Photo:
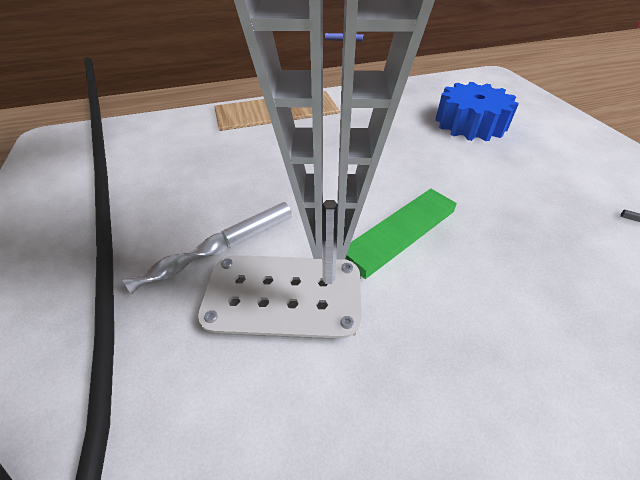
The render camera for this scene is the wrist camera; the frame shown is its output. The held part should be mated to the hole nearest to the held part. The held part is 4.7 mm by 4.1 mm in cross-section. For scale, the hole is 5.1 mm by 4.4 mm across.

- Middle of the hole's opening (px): (321, 304)
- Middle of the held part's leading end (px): (328, 279)
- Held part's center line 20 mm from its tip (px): (329, 241)
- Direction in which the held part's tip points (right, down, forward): [0.00, 0.69, 0.73]
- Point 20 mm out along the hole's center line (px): (321, 273)
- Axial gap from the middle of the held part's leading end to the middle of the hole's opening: 17.1 mm
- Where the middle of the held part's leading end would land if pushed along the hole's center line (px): (328, 306)
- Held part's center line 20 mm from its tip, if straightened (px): (329, 241)
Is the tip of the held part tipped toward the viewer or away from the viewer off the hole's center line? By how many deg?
0 deg
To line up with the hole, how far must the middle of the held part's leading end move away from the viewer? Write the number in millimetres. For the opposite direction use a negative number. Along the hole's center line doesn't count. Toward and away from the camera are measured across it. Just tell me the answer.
0.6
